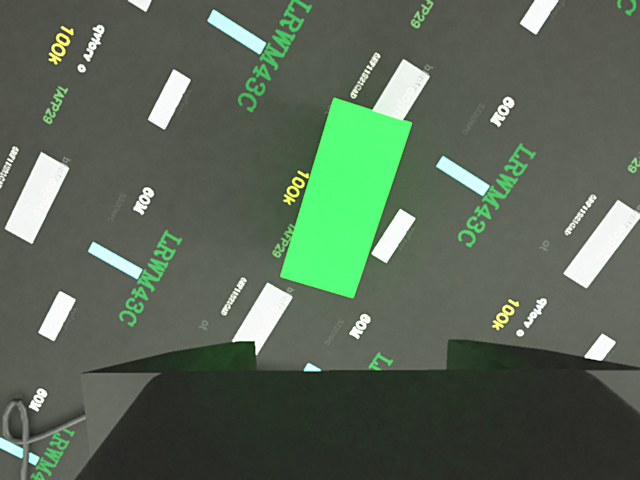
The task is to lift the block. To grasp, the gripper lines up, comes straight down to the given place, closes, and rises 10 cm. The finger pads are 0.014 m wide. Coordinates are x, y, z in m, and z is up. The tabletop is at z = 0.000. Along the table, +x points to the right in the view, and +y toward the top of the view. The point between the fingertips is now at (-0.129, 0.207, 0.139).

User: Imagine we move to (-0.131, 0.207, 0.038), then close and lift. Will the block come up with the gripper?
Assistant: Yes

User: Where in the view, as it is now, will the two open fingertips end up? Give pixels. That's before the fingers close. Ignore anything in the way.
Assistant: (278, 278) and (393, 277)

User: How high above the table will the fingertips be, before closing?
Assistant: 0.038 m

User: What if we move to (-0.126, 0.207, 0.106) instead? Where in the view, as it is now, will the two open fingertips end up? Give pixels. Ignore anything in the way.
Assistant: (276, 323) and (433, 322)

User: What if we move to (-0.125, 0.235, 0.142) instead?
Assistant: (265, 283) and (467, 282)

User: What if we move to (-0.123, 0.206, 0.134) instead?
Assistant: (275, 355) and (459, 354)

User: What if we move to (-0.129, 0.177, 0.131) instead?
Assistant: (261, 424) and (436, 423)

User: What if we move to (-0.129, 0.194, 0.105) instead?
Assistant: (268, 350) and (422, 349)

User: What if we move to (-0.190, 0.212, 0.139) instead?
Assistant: (77, 346) and (268, 345)

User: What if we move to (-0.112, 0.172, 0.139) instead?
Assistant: (307, 450) and (489, 449)

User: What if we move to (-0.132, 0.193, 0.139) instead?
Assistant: (249, 395) and (437, 394)
